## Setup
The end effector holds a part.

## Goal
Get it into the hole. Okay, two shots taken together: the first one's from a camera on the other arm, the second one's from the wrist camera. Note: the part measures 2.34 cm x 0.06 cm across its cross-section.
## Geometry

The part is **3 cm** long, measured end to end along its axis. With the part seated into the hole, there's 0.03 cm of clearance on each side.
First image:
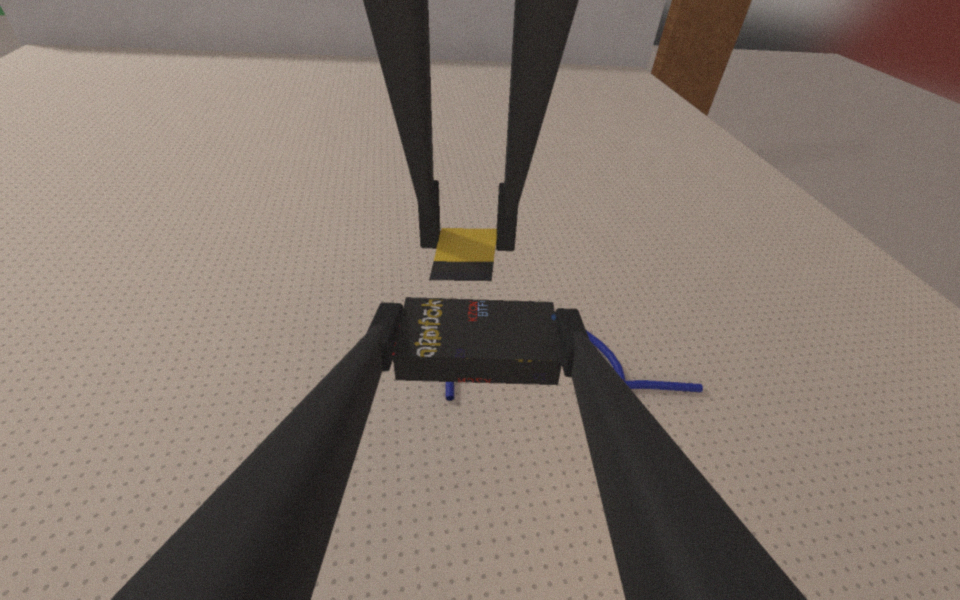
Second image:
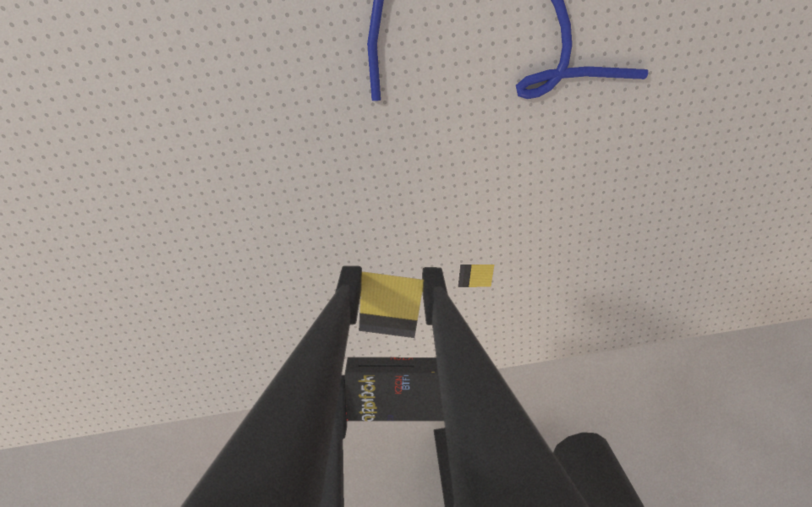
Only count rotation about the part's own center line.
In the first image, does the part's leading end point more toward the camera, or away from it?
toward
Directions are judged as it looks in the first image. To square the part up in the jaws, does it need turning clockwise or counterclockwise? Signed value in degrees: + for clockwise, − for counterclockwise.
6
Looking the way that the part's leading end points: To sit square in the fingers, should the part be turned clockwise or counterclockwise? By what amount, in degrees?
counterclockwise, 6 deg
